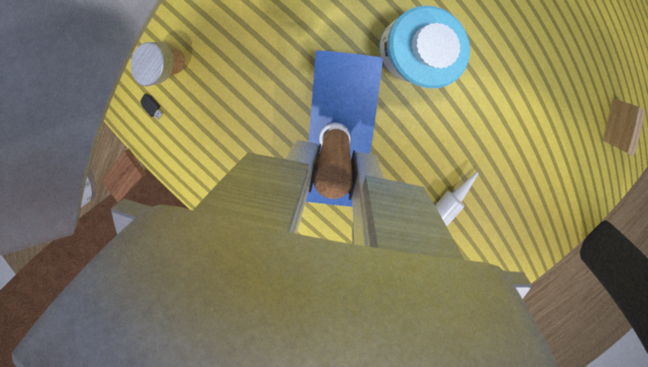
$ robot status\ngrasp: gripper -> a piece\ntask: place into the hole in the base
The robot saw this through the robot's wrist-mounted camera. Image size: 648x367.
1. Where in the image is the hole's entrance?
(334, 139)
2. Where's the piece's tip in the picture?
(336, 141)
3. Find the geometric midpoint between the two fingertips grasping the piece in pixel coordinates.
(334, 158)
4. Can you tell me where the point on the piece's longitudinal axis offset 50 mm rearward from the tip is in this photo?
(333, 172)
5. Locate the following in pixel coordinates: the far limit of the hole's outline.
(333, 151)
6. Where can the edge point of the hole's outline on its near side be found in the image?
(336, 127)
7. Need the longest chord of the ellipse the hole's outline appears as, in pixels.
25 px
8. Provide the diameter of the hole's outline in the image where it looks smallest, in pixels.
24 px
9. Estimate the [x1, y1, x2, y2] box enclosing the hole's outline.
[322, 127, 347, 151]
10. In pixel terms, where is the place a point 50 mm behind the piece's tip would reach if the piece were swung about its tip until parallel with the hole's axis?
(333, 172)
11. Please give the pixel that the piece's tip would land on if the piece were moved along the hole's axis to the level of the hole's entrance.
(337, 133)
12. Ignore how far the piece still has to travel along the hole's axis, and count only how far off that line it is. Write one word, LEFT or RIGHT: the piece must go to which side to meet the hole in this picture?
LEFT
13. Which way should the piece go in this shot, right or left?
It should go left.
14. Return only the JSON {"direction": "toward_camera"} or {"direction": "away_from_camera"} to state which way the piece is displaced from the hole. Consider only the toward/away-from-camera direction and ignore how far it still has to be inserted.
{"direction": "toward_camera"}
